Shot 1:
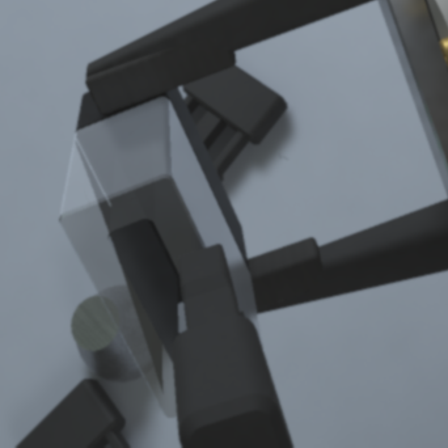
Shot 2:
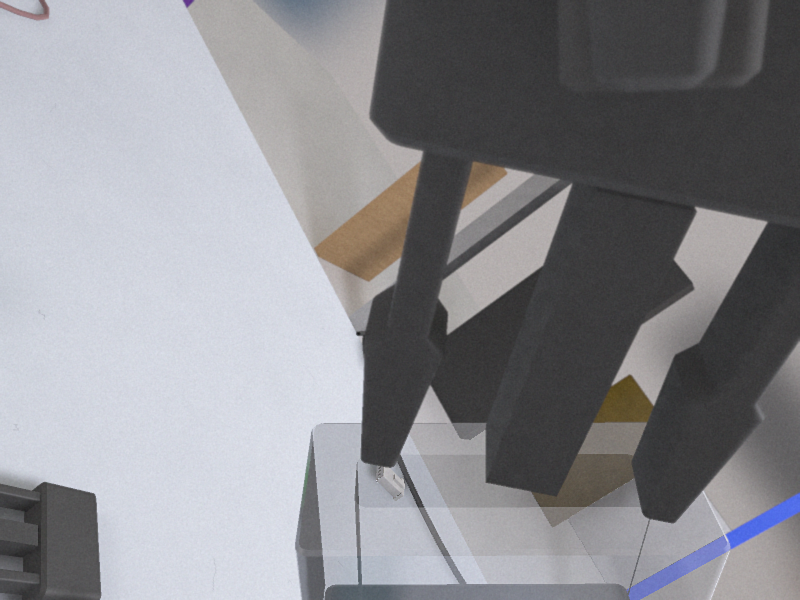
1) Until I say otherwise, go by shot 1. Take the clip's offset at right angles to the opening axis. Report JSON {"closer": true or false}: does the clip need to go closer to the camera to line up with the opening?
{"closer": false}

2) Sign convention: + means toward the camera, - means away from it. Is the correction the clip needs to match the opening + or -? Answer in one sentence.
The correction is -.

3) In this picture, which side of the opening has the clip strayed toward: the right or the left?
It has strayed toward the right.

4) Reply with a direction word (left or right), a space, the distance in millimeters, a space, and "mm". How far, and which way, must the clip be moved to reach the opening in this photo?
left 8 mm

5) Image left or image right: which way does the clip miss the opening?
Image right

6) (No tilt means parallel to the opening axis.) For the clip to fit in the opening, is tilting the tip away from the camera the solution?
No

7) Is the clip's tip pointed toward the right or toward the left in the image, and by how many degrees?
Toward the left, 2°

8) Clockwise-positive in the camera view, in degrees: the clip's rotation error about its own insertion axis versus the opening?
6°

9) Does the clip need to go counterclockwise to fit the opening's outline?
Yes

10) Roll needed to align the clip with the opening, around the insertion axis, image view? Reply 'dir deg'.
ccw 6
